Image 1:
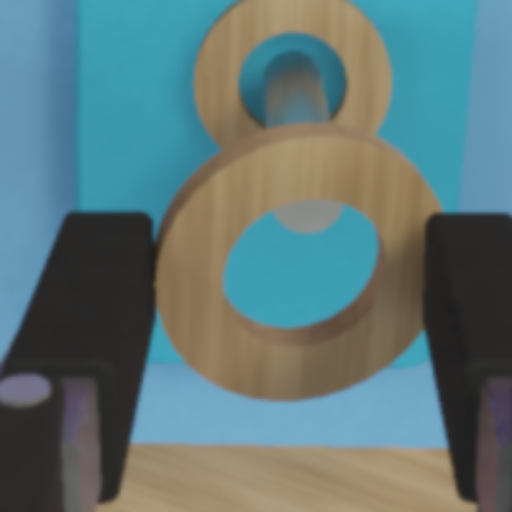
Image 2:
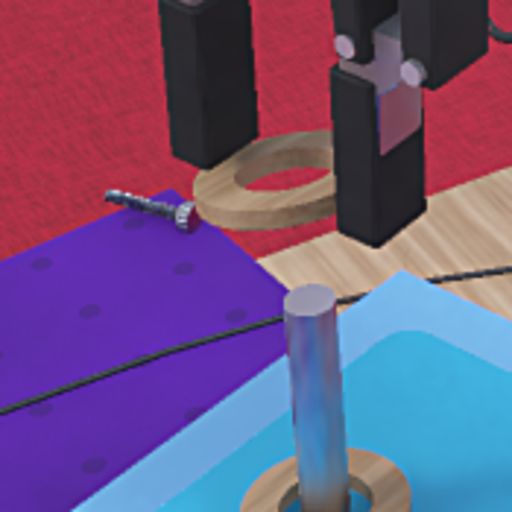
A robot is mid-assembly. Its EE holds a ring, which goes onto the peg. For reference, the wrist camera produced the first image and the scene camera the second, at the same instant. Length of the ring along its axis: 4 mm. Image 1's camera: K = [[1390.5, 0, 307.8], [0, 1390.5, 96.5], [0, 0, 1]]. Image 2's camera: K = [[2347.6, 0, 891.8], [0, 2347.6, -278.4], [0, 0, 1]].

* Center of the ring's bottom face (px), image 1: [298, 256]
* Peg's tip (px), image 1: [307, 199]
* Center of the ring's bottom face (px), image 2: [289, 189]
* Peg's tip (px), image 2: [309, 300]
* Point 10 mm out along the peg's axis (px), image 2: [306, 259]
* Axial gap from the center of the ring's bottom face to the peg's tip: 3.10 cm
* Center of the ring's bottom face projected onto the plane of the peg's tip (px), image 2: [300, 319]
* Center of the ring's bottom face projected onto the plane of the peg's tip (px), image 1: [288, 162]
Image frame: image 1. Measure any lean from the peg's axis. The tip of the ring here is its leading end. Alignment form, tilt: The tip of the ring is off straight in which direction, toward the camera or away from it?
The tip is off straight by 6° toward the camera.
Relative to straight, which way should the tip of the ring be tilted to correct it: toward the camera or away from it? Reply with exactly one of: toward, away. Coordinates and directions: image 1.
away
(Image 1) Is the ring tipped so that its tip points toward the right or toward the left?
Its tip points toward the left.
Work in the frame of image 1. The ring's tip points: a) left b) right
a
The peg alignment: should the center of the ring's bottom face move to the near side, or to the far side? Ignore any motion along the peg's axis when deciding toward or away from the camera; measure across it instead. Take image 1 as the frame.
Far side
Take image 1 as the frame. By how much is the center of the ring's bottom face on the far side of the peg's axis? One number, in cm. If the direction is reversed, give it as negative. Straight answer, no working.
-0.59
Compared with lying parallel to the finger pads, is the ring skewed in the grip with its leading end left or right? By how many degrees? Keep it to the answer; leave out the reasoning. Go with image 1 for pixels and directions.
Left, 13 degrees
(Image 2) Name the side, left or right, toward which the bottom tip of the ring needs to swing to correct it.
left
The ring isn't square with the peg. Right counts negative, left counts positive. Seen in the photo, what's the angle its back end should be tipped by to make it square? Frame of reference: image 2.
-4°
